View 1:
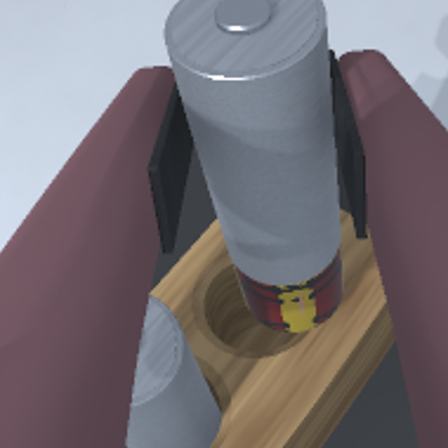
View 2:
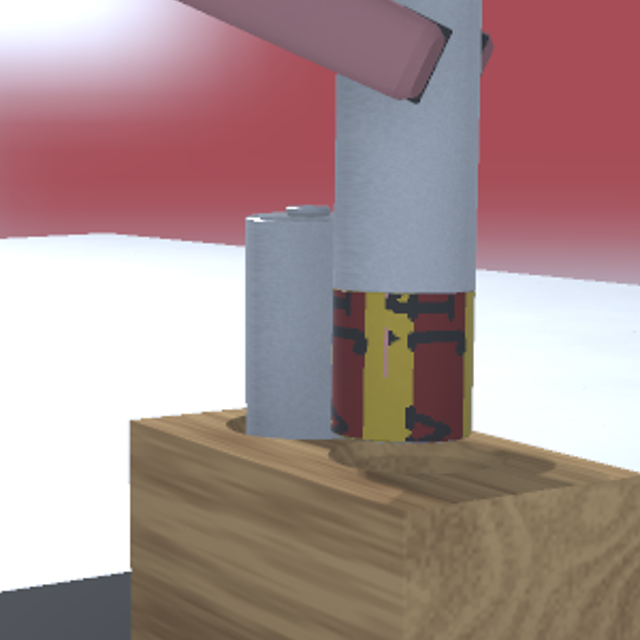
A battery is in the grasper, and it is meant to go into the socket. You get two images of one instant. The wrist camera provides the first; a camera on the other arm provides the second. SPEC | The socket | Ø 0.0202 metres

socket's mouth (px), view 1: (255, 298)
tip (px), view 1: (293, 287)
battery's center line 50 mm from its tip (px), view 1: (259, 107)
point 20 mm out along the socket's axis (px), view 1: (244, 245)
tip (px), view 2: (401, 433)
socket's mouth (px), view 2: (418, 455)
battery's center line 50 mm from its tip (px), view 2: (408, 43)
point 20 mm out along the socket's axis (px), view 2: (419, 306)
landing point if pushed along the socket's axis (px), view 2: (400, 465)
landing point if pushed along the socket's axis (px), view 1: (294, 297)
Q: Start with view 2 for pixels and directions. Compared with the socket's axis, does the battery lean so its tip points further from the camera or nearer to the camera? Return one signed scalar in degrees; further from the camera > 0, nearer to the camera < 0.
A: -2
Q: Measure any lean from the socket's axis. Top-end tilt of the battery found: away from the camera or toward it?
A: The top end is tilted 2° away from the camera.
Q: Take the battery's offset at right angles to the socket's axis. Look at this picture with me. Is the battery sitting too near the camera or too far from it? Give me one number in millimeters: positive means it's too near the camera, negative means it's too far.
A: +6.9 mm
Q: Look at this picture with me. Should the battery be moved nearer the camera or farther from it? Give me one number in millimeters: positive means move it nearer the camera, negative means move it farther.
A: -6.9 mm
